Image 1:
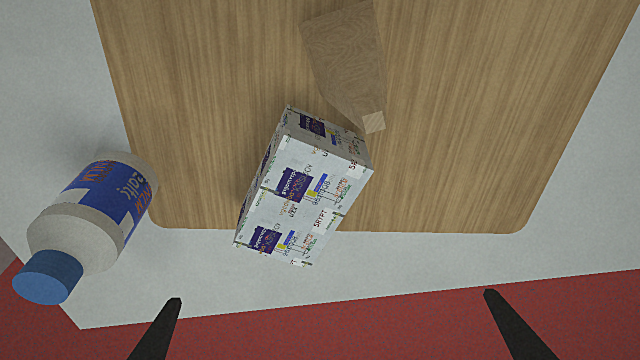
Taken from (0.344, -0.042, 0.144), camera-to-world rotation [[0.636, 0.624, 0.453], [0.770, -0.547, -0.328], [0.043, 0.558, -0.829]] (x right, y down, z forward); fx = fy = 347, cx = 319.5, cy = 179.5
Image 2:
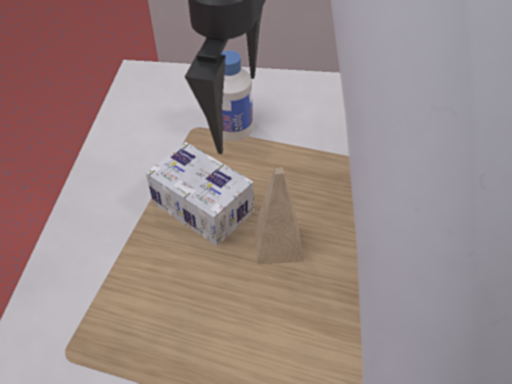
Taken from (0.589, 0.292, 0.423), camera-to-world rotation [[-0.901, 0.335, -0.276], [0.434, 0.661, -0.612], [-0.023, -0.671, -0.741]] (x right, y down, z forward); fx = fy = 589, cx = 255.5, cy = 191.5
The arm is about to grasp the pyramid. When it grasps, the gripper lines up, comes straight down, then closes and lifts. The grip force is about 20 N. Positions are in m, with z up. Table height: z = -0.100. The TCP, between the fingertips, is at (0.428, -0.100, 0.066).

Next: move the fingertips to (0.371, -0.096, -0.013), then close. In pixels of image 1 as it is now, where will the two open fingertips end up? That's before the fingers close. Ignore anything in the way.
(133, 90) and (367, 90)

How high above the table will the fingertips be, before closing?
0.087 m

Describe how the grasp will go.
A finger hits the pyramid on the way in.

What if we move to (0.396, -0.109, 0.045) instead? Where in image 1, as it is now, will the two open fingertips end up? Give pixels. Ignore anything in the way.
(109, 220) and (401, 215)
